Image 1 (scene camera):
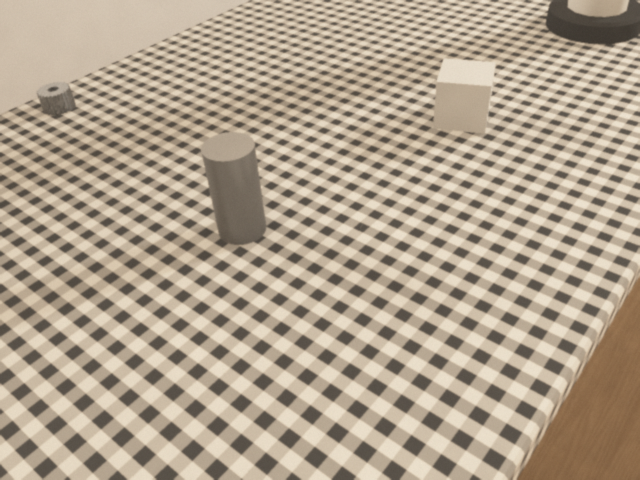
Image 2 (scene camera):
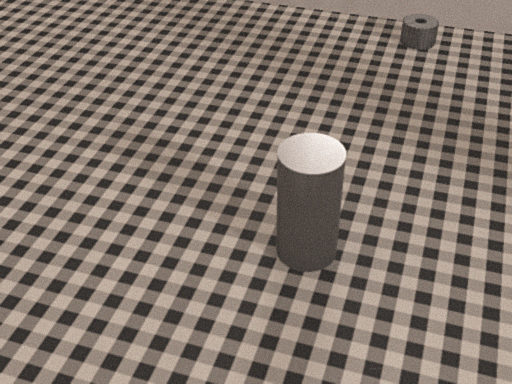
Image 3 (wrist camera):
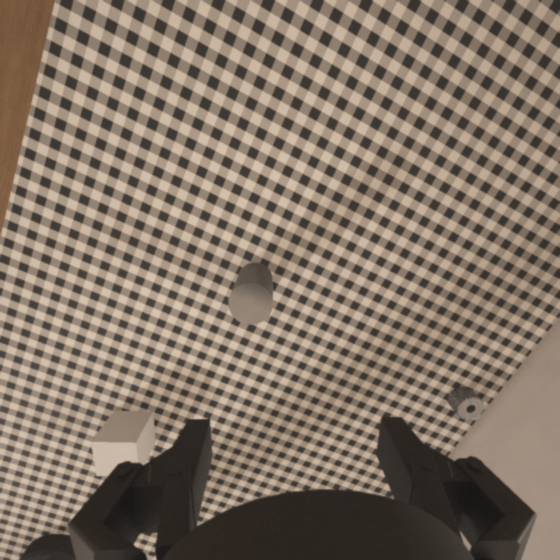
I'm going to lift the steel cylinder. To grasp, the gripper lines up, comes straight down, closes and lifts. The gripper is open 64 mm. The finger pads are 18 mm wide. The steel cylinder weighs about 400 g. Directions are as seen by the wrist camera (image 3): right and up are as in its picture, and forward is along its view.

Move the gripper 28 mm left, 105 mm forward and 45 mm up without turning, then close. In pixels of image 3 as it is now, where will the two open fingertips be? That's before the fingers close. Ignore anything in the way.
[207, 299] and [294, 300]

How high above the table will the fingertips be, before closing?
55 mm

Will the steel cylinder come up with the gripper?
Yes

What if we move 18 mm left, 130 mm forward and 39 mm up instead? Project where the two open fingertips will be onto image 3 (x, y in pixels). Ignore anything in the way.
[227, 305] and [304, 305]

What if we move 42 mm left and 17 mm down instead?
[101, 484] and [270, 481]
